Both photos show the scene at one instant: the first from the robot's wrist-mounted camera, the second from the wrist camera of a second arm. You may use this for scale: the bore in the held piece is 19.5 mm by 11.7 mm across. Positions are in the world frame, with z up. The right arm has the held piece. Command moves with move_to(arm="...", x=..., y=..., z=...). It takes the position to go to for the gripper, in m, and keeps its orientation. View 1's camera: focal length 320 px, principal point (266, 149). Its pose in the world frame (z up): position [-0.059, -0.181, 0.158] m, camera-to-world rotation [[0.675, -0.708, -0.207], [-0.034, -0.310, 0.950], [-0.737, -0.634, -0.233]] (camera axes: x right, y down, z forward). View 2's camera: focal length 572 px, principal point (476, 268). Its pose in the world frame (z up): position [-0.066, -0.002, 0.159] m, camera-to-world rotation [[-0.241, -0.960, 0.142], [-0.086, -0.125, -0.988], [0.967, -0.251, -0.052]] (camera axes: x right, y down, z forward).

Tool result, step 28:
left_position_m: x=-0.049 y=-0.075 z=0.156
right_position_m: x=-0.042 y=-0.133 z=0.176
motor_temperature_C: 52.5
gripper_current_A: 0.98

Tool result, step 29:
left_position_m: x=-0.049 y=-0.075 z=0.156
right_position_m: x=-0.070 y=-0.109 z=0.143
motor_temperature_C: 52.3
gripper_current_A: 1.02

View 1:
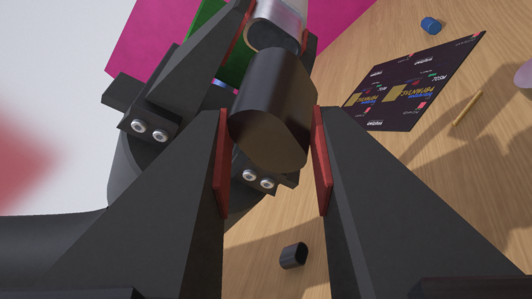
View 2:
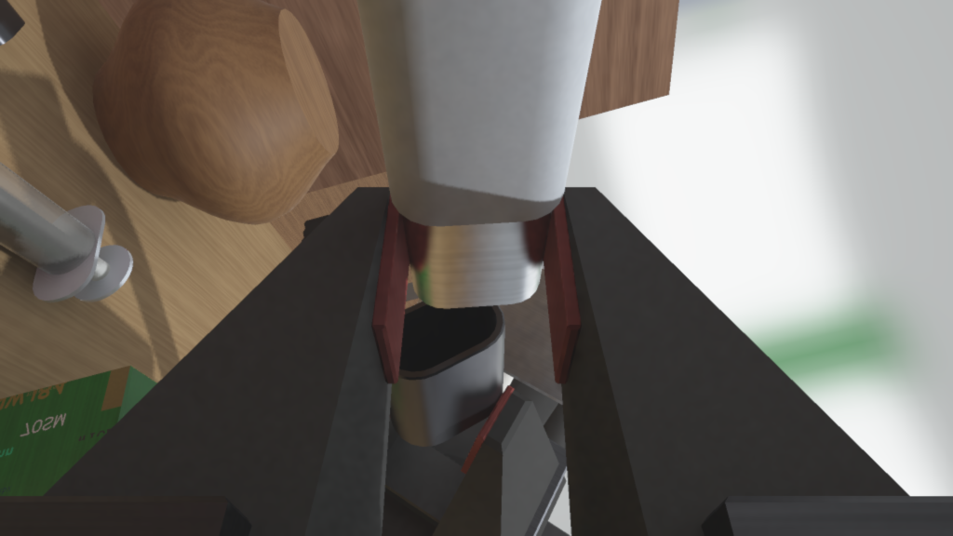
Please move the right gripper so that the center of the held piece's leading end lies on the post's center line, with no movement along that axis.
move_to(arm="right", x=-0.071, y=-0.110, z=0.149)
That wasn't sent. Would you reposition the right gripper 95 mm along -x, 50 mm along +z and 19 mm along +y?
move_to(arm="right", x=-0.165, y=-0.090, z=0.193)
